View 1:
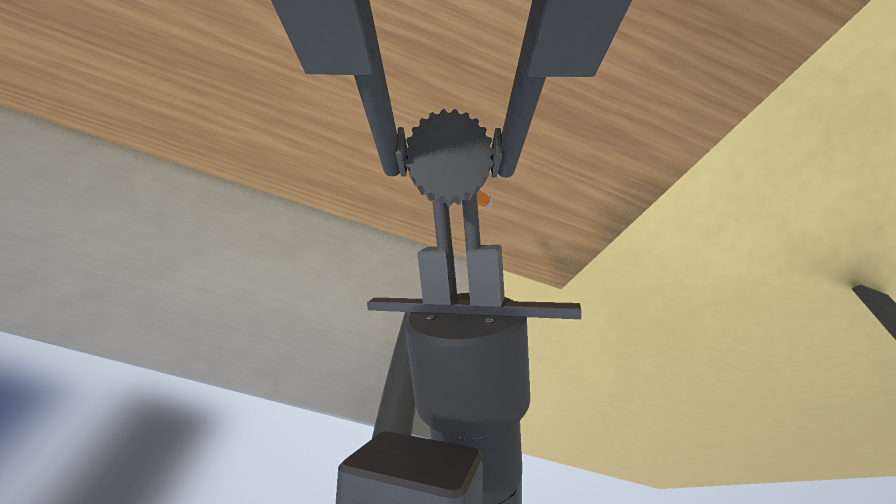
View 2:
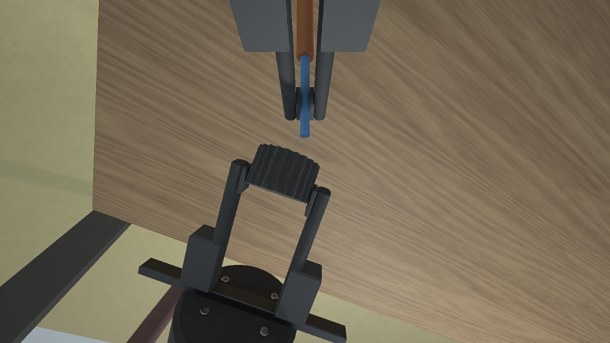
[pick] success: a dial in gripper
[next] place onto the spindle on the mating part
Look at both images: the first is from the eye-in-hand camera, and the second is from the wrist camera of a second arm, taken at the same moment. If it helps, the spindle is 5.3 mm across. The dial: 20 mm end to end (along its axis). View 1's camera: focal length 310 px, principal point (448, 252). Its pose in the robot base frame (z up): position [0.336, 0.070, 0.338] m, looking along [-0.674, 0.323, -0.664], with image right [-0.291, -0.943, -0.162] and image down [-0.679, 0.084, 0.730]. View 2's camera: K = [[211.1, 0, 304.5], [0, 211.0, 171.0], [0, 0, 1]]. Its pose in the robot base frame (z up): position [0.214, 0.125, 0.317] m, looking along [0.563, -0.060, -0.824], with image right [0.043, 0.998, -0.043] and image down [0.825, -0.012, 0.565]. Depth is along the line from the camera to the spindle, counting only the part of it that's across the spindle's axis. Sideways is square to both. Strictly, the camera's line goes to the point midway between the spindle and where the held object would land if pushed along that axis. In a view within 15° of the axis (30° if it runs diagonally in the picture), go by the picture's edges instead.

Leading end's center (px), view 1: (449, 167)
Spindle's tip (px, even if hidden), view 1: (440, 176)
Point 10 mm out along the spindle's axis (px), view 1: (433, 172)
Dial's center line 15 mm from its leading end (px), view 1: (449, 157)
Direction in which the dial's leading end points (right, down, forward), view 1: [0.00, -0.02, 1.00]
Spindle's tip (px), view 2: (305, 136)
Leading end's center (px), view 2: (289, 157)
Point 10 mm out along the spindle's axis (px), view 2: (305, 154)
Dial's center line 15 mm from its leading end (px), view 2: (279, 184)
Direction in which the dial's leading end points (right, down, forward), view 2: [0.32, -0.93, 0.17]
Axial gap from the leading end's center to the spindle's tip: 12 mm
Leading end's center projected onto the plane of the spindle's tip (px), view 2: (289, 136)
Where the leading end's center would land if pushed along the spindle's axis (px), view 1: (456, 172)
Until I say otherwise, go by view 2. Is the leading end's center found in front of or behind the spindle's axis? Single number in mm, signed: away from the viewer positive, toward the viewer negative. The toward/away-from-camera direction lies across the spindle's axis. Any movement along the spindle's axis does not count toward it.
1
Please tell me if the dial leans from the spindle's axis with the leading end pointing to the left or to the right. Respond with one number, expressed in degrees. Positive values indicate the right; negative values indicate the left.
19
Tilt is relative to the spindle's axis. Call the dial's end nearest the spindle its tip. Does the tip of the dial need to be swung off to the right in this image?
No.
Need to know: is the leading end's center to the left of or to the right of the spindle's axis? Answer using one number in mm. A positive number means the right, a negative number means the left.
-8
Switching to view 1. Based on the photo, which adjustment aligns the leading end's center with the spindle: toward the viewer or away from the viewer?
Away
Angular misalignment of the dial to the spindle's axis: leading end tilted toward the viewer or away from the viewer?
Away
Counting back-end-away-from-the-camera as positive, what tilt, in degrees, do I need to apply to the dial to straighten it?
15 degrees
